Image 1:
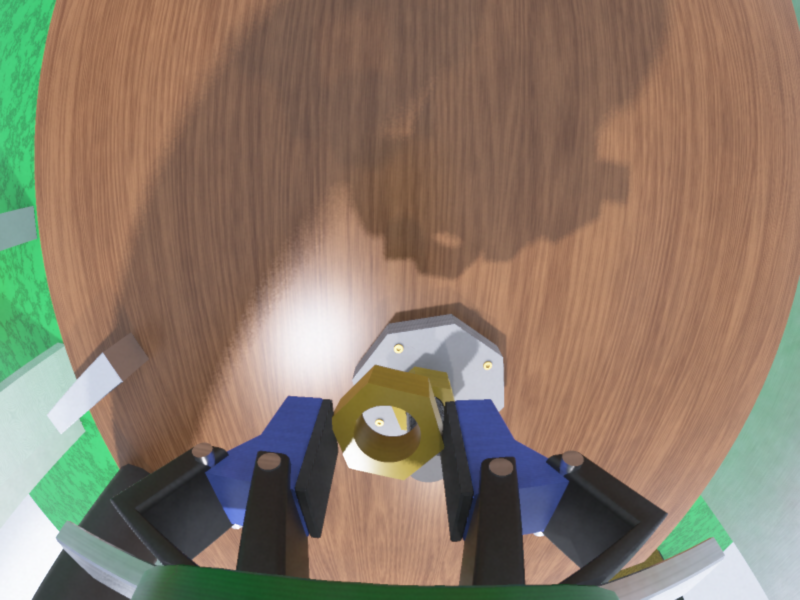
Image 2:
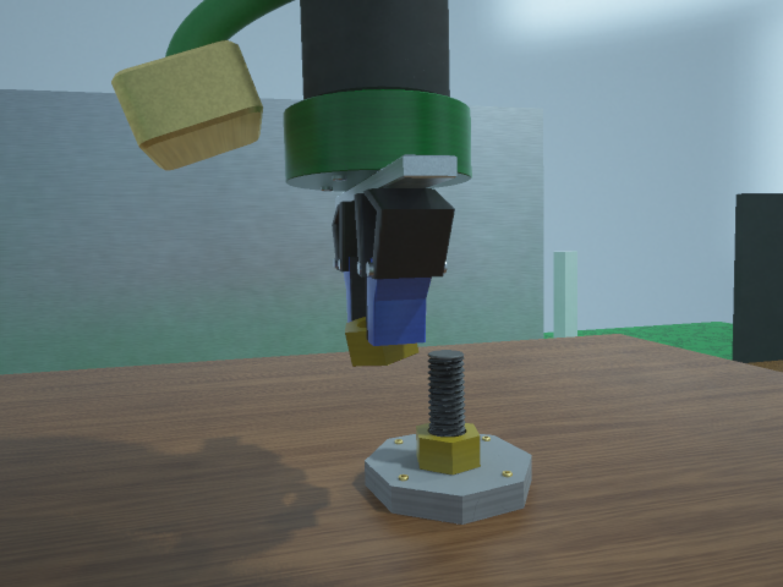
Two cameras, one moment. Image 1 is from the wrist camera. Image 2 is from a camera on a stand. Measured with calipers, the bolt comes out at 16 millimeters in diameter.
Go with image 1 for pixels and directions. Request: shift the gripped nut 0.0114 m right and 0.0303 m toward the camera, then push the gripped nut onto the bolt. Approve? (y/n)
No. That move goes the wrong way. Swing the gripped nut's back end 3° right and 11° away from the camera, pivoting on its leading end. Shift the gripped nut 0.0114 m right and 0.0303 m away from the camera. Then guide it straight on.
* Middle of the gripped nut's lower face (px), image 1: (391, 411)
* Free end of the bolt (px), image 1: (430, 469)
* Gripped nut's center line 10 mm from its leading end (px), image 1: (388, 428)
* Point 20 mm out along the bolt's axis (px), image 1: (434, 516)
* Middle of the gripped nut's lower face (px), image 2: (385, 354)
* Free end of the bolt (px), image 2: (445, 353)
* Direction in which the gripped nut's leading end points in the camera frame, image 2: [0.20, 0.96, 0.17]
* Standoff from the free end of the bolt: 0.0041 m
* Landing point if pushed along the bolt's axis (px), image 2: (385, 364)
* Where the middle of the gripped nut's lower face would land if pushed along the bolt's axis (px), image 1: (391, 402)
